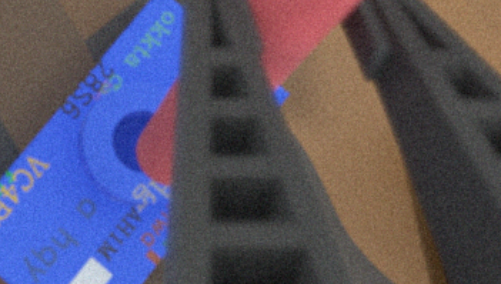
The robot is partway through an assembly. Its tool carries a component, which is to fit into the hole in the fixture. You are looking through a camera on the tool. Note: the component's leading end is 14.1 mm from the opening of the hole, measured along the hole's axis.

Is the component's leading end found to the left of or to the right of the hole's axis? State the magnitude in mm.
right, 2.4 mm
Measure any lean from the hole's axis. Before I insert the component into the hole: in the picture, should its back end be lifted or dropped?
Dropped
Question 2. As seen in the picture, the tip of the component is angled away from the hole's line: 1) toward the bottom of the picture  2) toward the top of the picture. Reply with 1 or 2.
1
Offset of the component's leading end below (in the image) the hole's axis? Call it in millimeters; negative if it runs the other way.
+3.7
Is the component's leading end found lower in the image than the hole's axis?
yes
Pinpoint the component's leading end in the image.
[169, 153]
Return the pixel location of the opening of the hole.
[143, 141]
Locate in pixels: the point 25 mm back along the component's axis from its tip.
[197, 116]
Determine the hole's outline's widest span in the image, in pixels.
64 px
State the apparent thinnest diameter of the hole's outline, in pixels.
61 px
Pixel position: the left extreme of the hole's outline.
[112, 141]
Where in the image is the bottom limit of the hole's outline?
[144, 173]
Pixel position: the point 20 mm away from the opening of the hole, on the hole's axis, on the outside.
[161, 130]
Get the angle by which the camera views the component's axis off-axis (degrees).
18°
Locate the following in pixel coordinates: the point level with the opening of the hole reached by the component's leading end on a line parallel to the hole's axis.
[155, 159]
